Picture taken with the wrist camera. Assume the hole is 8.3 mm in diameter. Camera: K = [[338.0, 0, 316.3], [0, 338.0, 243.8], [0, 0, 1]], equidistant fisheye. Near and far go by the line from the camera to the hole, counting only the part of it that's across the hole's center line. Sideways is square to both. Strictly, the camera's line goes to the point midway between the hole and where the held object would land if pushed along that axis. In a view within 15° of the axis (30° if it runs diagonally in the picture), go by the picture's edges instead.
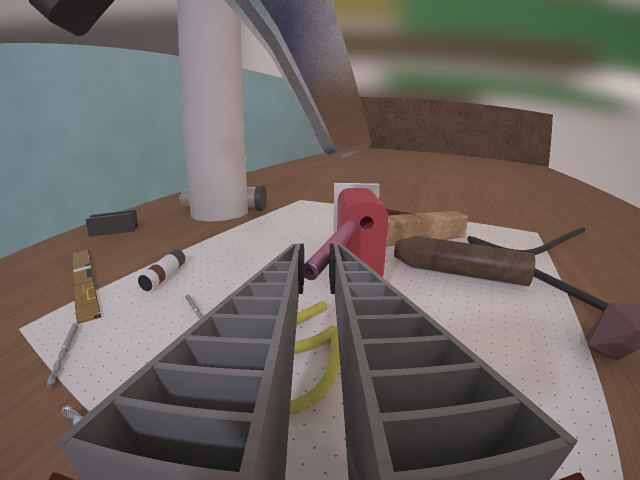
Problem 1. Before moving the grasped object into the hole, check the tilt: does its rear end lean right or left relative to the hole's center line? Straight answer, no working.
left
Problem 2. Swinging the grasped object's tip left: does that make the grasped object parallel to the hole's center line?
yes
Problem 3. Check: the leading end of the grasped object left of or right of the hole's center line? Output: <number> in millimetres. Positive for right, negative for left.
-8.0
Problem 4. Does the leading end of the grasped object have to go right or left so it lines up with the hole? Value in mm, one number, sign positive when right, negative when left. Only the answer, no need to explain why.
+8.0
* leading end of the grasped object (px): (352, 224)
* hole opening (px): (366, 223)
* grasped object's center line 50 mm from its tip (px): (324, 255)
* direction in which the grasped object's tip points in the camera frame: [0.36, -0.34, 0.87]
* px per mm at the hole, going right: 1.7
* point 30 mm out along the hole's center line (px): (374, 240)
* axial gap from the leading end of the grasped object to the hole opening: 1.6 mm
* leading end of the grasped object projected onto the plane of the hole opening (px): (352, 223)
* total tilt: 21.0°
